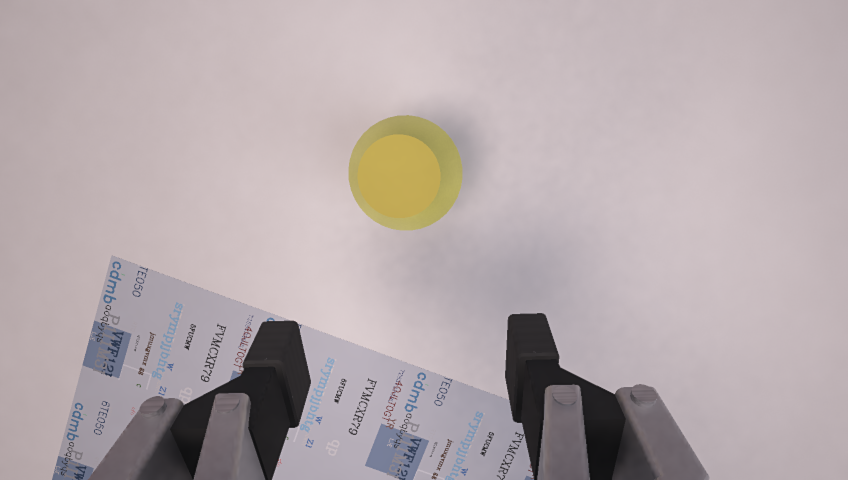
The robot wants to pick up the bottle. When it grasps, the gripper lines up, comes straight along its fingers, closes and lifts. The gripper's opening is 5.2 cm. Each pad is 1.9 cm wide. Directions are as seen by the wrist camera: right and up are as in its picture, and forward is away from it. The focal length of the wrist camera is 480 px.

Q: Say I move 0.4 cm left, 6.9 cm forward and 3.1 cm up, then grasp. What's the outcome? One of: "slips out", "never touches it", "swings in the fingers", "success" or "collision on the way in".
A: slips out

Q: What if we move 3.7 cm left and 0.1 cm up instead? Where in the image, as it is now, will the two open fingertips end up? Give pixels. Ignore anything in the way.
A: (162, 349) and (361, 343)

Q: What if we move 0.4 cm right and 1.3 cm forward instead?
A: (331, 342) and (513, 337)

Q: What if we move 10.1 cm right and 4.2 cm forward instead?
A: (624, 324) and (776, 319)

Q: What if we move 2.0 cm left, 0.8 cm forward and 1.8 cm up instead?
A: (240, 280) and (428, 274)

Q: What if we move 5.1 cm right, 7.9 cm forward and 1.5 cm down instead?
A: (470, 344) and (593, 340)

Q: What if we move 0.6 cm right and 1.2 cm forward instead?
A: (336, 343) and (519, 338)

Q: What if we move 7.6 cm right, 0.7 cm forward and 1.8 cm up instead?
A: (589, 282) and (782, 276)
